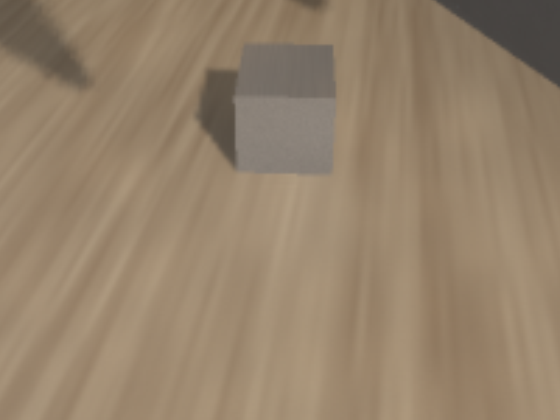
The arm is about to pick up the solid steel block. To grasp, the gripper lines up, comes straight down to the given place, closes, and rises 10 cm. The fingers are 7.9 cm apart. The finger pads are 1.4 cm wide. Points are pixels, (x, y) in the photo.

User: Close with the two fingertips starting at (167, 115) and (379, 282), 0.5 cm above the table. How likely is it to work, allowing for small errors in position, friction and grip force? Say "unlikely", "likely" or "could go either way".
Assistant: unlikely
